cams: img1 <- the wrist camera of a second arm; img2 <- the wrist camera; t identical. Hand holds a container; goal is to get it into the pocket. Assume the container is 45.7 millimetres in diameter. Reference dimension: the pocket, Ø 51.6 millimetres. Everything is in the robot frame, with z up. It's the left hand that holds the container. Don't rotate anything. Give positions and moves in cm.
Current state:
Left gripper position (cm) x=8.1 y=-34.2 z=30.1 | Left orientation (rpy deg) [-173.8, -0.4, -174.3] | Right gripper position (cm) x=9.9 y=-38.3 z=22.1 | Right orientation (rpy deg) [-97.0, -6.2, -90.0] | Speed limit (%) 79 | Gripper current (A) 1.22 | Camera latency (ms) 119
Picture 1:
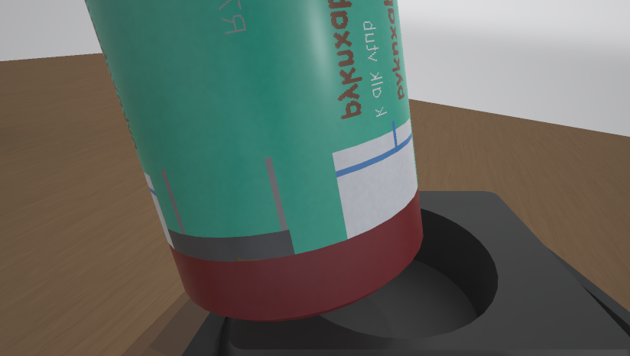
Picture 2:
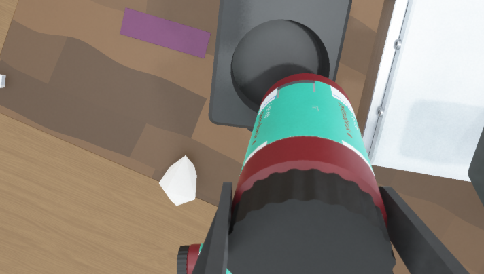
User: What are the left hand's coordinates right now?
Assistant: x=8.1 y=-34.2 z=30.1
